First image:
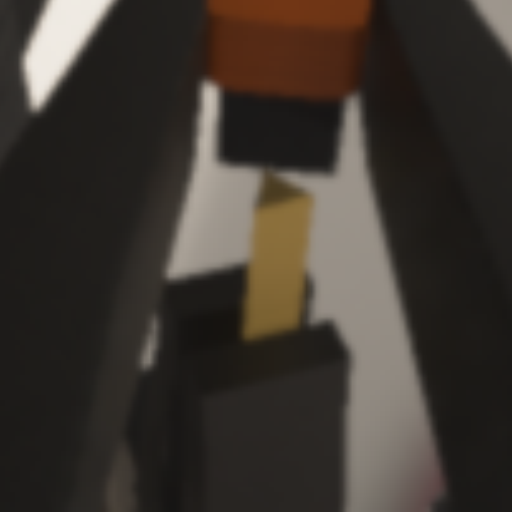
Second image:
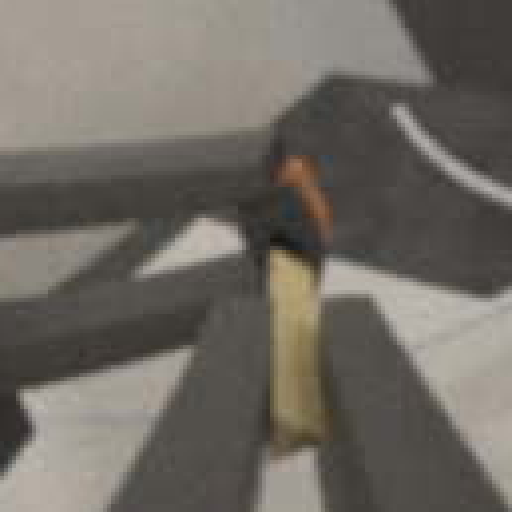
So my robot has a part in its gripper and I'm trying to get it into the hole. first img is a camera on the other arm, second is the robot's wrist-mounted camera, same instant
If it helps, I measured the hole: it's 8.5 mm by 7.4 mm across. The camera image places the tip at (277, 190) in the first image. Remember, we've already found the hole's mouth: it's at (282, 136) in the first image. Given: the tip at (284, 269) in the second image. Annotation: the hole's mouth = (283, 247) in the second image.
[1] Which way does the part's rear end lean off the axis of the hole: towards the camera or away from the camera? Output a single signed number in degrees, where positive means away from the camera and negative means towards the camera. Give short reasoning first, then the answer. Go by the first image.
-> Tip at (277, 190)
30 mm back along its center line: (265, 321)
If it were straight, that would be at (265, 320)
The difference has a component of 1.2 px towards the camera
At about 5.3 px/mm, that's 1.2 / 5.3 = 0.2 mm
Its rear end leans asin(0.2 / 30) = 0° that way
So: 0
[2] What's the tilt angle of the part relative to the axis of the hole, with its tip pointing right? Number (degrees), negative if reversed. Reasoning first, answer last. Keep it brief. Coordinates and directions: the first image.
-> Tip at (277, 190)
30 mm back along its center line: (265, 321)
If it were straight, that would be at (265, 320)
The difference has a component of 0.3 px left
At about 7.26 px/mm, that's 0.3 / 7.26 = 0.0 mm
Its rear end leans asin(0.0 / 30) = 0° that way
So: 0
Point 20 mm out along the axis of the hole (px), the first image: (273, 236)
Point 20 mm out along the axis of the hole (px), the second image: (285, 291)
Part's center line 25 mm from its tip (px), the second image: (286, 332)
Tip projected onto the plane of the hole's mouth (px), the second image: (283, 248)
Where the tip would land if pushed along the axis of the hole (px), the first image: (281, 136)
